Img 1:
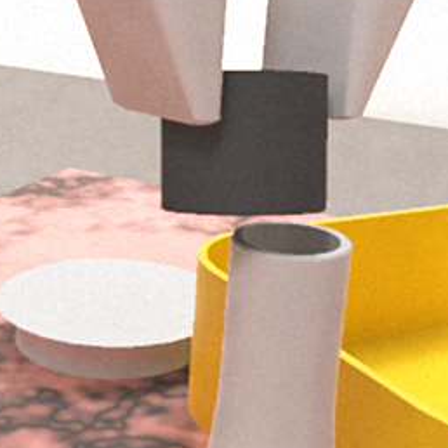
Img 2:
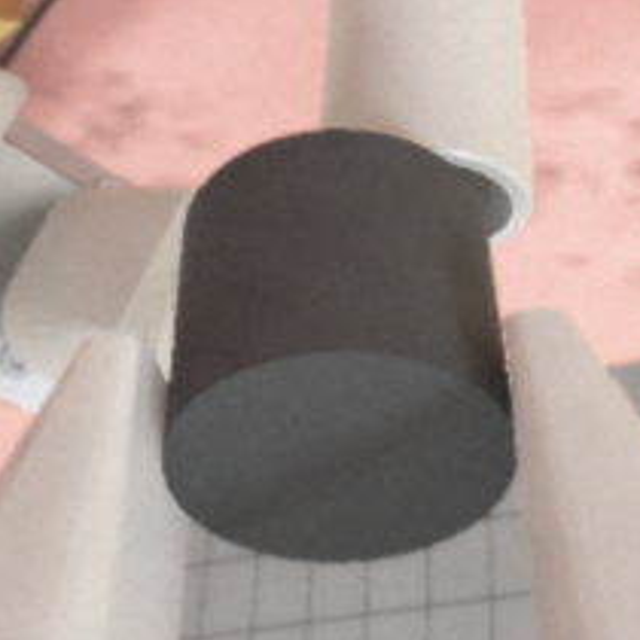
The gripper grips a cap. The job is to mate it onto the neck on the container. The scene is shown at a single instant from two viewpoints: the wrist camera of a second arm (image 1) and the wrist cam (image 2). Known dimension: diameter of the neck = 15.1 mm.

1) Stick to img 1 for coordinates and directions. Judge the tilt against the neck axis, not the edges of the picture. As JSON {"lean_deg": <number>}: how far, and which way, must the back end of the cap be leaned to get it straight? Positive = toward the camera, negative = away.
{"lean_deg": 13}
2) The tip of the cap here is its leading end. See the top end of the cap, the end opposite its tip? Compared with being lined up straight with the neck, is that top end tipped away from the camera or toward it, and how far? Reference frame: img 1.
Away from the camera, 13 degrees.
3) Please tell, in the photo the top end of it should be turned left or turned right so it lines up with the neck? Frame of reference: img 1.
right
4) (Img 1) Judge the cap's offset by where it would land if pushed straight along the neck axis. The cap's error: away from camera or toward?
Toward the camera.
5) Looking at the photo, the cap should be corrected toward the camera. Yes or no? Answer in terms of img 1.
No
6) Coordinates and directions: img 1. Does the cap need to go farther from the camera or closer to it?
Farther from the camera, by 1.6 mm.
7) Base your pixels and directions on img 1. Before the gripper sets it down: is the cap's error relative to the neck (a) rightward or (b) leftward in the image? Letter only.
b
